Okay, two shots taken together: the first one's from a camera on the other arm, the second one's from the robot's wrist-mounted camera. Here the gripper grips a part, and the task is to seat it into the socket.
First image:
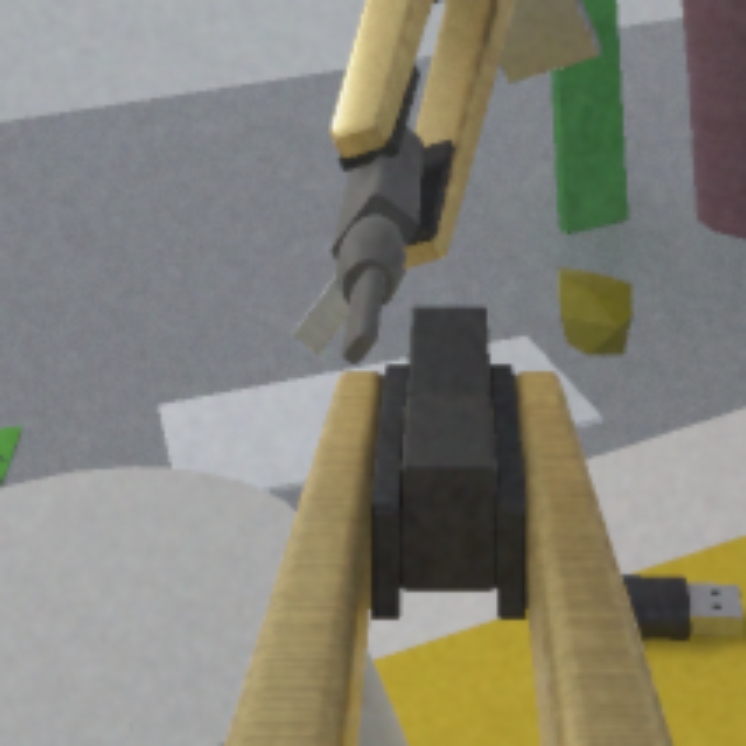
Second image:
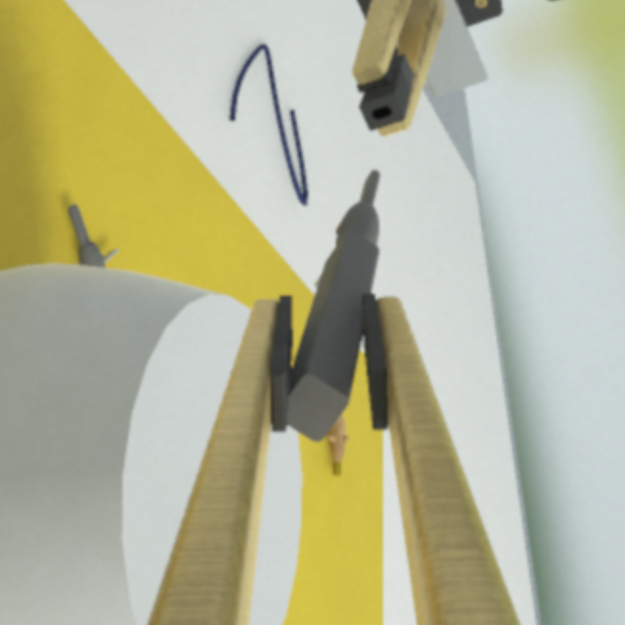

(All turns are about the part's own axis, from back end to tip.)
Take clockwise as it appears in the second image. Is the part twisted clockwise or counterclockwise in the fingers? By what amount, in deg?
30° clockwise
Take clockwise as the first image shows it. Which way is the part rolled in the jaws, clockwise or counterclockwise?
counterclockwise
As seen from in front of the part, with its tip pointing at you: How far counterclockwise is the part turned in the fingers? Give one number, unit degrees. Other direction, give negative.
30
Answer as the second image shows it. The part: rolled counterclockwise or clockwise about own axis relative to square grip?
clockwise
